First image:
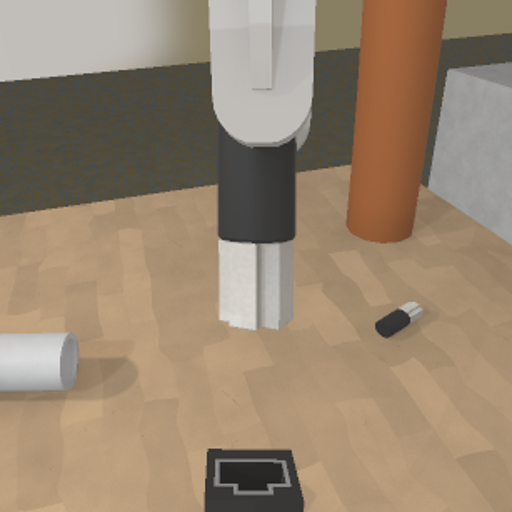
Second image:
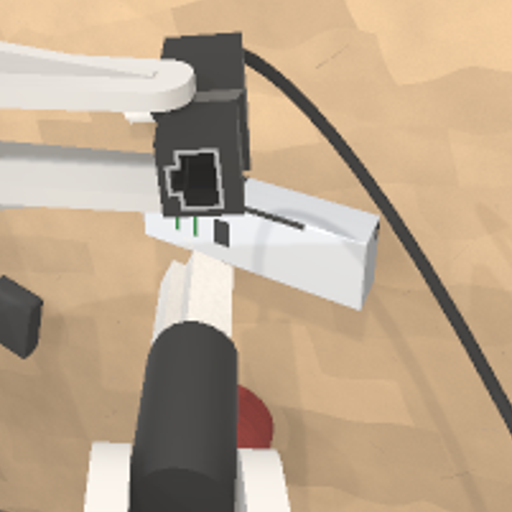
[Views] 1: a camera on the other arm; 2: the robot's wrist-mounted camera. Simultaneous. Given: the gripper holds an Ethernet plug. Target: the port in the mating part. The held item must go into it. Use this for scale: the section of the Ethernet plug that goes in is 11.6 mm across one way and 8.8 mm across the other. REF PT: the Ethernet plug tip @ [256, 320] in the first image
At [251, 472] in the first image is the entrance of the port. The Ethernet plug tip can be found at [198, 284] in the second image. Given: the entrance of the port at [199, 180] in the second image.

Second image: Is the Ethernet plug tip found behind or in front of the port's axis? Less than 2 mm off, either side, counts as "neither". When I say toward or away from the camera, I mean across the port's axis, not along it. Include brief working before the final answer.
The second image: tip at [198, 284], port at [199, 180]
The first image: tip at [256, 320], port at [251, 472]
Let g be the gap along the axis, d the offset away from the second image's camera, and s the offset to the right in the second image
s ≈ 1.0 mm
In the second image it looks 16.0 mm out along the axis: 0.56 g + 0.83 d = 16.0
In the first image it looks 24.6 mm out along the axis: 0.86 g - 0.04 d + 0.52 s = 24.6
Solving: g = 28.0 mm, d = 0.4 mm
Final answer: neither
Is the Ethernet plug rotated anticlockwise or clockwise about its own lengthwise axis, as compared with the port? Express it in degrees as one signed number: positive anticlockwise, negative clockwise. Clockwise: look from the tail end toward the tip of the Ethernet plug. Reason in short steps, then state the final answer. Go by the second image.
Across its tip, its midline runs from [173, 273] to [224, 295]
Matched to the port, that would run from [171, 284] to [226, 283]
So it's rolled about 29° clockwise
Final answer: -29
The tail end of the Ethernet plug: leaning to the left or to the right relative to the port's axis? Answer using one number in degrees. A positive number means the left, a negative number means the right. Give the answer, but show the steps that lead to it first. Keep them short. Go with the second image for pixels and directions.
Tip at [198, 284]
30 mm back along its center line: [184, 453]
If it were straight, that would be at [189, 457]
The difference has a component of 5.4 px to the left
At about 8.25 px/mm, that's 5.4 / 8.25 = 0.7 mm
Its tail end leans asin(0.7 / 30) = 1° that way, so its tip points to the right
Final answer: +1
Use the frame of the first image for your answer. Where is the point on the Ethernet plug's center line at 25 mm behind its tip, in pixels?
[256, 182]
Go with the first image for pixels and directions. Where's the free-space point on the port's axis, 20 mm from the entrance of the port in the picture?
[253, 366]
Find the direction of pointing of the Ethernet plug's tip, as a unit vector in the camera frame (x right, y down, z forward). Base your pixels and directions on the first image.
[0.01, 0.99, 0.10]
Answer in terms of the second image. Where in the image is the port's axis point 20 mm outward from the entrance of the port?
[194, 248]
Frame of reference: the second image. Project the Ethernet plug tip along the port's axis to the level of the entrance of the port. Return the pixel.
[204, 182]
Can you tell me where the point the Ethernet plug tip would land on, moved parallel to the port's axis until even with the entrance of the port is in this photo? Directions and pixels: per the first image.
[253, 469]
